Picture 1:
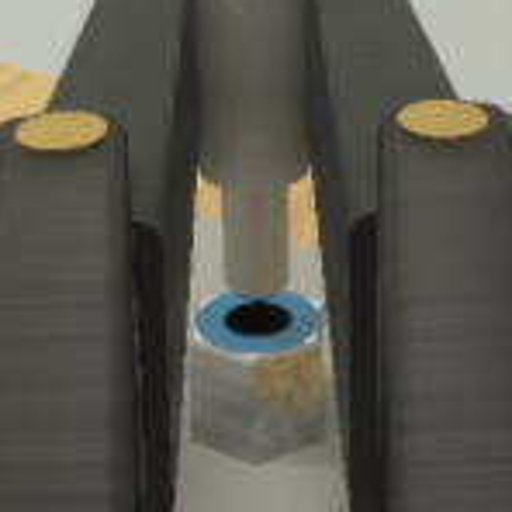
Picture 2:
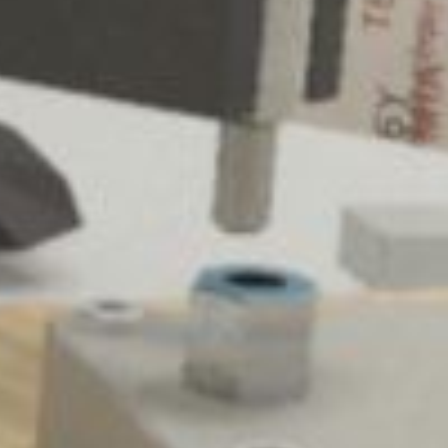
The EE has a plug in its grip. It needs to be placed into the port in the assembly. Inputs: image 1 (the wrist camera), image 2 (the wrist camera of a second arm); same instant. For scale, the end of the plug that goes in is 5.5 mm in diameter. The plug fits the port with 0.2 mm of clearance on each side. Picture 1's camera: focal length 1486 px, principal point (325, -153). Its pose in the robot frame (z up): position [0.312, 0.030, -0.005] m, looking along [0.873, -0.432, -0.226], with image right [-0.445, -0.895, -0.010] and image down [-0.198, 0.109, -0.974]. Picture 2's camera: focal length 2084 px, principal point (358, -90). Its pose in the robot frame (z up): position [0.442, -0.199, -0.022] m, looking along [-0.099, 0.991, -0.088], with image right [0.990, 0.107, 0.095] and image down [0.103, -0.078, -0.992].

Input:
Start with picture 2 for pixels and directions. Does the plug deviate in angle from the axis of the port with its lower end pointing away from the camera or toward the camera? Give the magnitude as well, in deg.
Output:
0°

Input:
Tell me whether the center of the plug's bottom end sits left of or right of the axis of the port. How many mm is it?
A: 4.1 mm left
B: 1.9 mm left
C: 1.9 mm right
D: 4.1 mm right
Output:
B

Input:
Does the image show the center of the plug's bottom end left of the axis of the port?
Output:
yes

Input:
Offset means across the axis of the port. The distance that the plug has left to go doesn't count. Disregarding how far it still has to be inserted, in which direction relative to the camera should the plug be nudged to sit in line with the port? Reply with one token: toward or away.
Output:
toward

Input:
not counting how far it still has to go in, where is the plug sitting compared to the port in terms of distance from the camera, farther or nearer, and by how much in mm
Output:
farther, 1.2 mm
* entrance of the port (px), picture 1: (257, 319)
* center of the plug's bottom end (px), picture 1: (256, 288)
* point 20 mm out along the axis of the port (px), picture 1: (252, 101)
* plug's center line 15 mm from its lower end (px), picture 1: (253, 121)
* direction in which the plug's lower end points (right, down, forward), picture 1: [0.01, 0.97, 0.23]
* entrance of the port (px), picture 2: (256, 281)
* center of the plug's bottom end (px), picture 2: (239, 230)
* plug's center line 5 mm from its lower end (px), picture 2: (244, 176)
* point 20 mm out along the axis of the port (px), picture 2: (276, 63)
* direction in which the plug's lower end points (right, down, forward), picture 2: [-0.09, 0.99, 0.09]
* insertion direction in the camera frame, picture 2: [-0.09, 0.99, 0.09]
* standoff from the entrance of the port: 4.2 mm
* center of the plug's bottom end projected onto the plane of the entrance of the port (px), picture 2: (235, 276)
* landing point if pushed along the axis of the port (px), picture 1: (257, 334)
